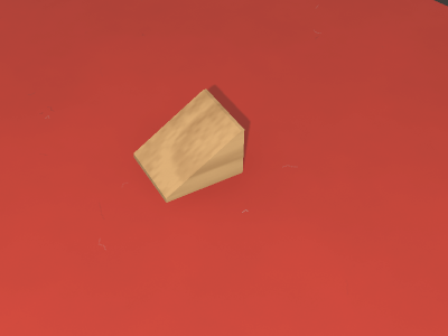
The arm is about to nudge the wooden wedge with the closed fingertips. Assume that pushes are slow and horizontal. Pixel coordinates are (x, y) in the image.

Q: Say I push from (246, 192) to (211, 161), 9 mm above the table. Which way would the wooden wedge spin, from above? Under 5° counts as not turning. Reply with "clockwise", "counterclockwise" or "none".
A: none
